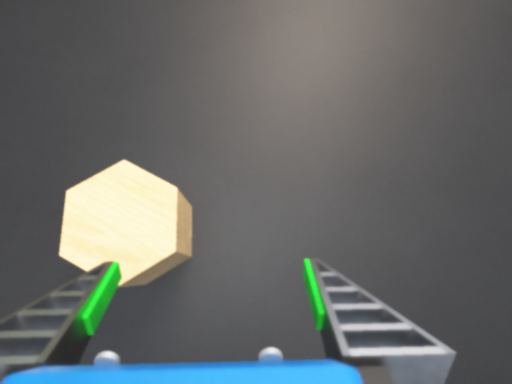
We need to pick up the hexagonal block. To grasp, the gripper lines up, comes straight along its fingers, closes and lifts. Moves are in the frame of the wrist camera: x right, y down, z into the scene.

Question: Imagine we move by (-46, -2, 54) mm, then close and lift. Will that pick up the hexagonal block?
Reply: Yes.

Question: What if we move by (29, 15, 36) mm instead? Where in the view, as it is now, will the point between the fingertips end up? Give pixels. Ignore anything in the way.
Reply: (284, 281)

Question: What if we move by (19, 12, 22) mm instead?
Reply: (263, 283)
